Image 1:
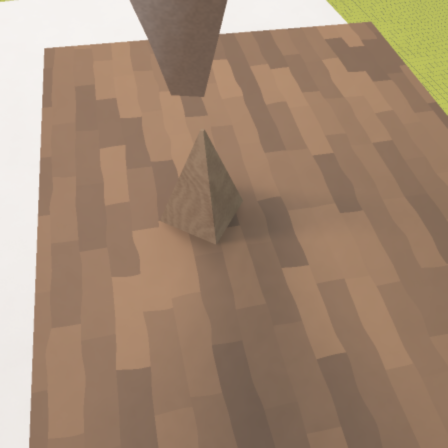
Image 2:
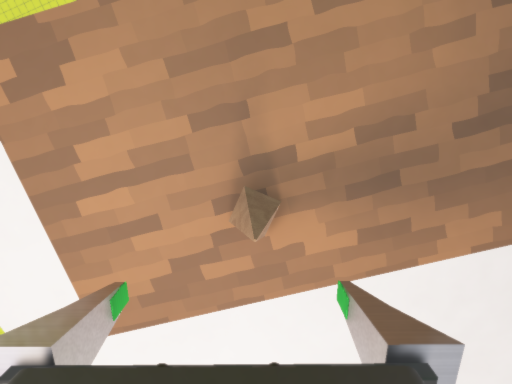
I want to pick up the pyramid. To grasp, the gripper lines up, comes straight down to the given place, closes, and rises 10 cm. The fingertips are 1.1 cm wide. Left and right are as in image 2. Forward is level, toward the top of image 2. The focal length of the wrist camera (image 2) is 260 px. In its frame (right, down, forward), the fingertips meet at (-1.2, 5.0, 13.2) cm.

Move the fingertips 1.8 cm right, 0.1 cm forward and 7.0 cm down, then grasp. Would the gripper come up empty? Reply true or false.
false
